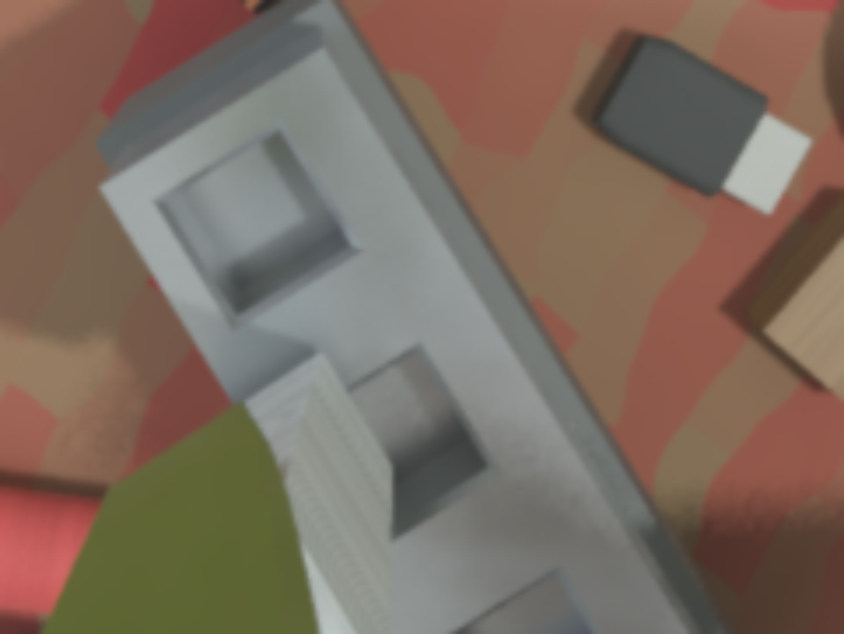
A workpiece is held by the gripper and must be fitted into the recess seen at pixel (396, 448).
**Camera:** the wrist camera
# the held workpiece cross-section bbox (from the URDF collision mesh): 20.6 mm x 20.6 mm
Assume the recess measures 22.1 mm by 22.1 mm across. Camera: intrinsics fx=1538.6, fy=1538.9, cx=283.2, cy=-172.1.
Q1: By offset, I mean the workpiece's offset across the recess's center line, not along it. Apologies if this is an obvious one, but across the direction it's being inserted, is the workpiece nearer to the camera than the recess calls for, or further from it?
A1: nearer
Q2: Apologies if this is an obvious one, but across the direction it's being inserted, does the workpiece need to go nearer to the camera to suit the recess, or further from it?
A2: further
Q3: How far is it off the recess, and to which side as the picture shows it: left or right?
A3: 15 mm to the left
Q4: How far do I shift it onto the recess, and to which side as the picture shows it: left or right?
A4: 15 mm to the right
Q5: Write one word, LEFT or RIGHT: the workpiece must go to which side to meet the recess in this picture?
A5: RIGHT
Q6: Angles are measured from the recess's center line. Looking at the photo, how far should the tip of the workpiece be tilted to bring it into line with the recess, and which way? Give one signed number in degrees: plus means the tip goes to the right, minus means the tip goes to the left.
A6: -2.9°
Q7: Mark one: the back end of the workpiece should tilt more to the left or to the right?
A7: right
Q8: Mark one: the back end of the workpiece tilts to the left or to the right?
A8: left
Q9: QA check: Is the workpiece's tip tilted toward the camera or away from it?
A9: The tip is tilted 8.3° away from the camera.
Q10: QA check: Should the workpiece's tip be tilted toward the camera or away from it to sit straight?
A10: The tip should be tilted 8.3° toward the camera.
